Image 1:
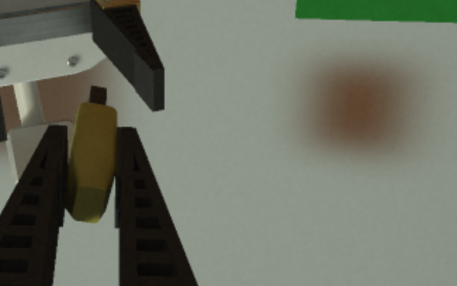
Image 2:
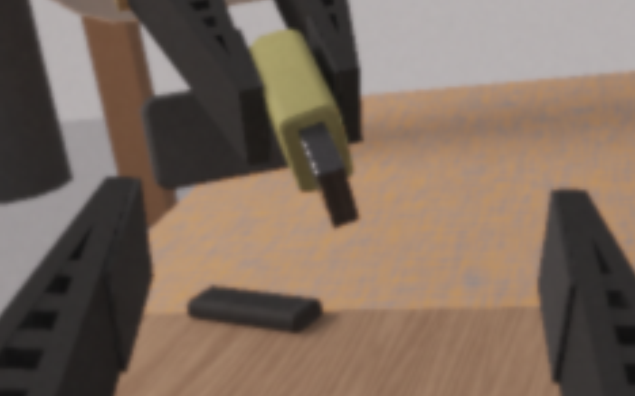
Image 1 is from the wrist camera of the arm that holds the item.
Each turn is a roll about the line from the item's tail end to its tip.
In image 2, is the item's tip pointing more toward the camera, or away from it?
toward
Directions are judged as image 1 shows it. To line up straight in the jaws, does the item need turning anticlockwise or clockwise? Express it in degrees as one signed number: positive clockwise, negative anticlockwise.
-10
